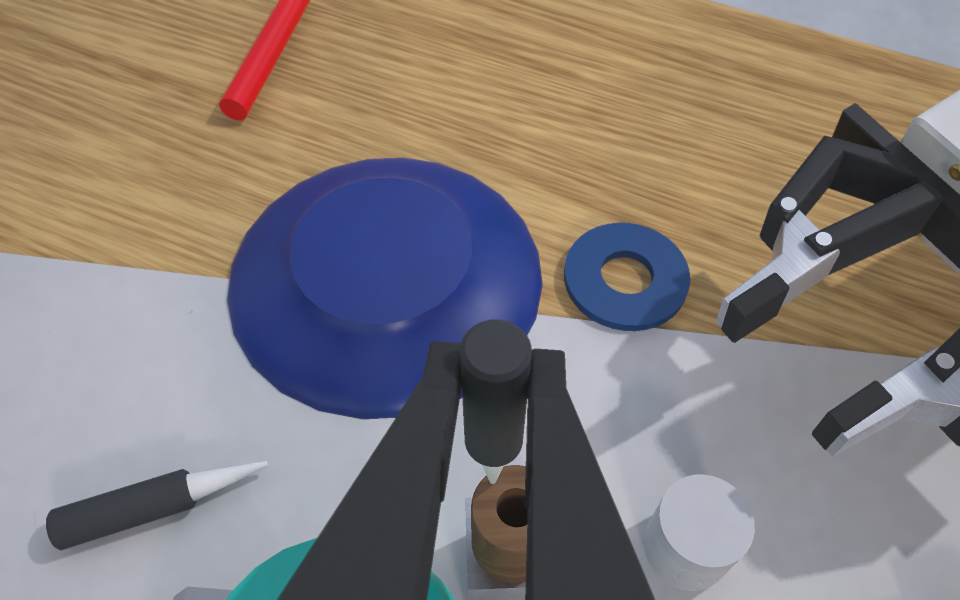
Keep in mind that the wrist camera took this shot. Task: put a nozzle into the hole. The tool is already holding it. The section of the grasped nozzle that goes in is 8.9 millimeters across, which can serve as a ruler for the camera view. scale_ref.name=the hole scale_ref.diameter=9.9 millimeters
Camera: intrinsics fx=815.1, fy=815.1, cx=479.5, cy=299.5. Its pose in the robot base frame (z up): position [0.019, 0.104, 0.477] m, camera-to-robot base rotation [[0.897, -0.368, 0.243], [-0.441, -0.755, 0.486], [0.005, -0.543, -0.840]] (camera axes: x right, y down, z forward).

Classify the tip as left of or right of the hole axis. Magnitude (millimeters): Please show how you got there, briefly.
Tip at (492, 480), hole at (516, 507)
Gap along the axis ≈ 1.2 mm
Pushed straight in, it lands at (492, 482)
Its miss has a component of 25.8 px left
Scale that way ≈ 4.03 px/mm
Offset = 25.8 / 4.03 = 6.4 mm
So: 6.4 mm left
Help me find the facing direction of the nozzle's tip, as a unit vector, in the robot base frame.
[0.01, 0.00, -1.00]
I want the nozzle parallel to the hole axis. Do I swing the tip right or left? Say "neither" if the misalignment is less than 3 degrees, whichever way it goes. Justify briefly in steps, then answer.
Tip at (492, 480)
50 mm back along its center line: (494, 390)
If it were straight, that would be at (497, 390)
The difference has a component of 2.3 px left
At about 5.05 px/mm, that's 2.3 / 5.05 = 0.5 mm
Its upper end leans asin(0.5 / 50) = 1° that way, so its tip points right
So: neither
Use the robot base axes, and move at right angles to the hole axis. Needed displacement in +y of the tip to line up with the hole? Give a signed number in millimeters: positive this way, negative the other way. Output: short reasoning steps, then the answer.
Move right ≈ 6.4 mm, along [0.85, -0.53, 0.00]
Move away from the camera ≈ -5.8 mm, along [0.53, 0.85, 0.00]
y: 6.4 × -0.53 + -5.8 × 0.85 = -8.3 mm
So: -8.3
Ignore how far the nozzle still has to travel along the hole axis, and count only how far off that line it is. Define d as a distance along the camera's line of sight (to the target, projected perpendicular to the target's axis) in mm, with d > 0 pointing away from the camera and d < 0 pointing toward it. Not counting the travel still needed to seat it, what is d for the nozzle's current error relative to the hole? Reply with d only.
5.8
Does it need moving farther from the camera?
No.
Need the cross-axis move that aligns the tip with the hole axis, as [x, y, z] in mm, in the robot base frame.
[2.3, -8.3, 0.0]
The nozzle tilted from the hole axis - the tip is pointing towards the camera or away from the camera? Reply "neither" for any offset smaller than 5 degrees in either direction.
neither
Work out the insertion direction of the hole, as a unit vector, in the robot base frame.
[0.00, 0.00, -1.00]
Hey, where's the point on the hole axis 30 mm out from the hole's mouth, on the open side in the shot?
(522, 461)
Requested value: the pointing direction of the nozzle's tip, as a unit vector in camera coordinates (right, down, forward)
[0.00, 0.54, 0.84]
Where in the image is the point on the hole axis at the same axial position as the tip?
(516, 505)
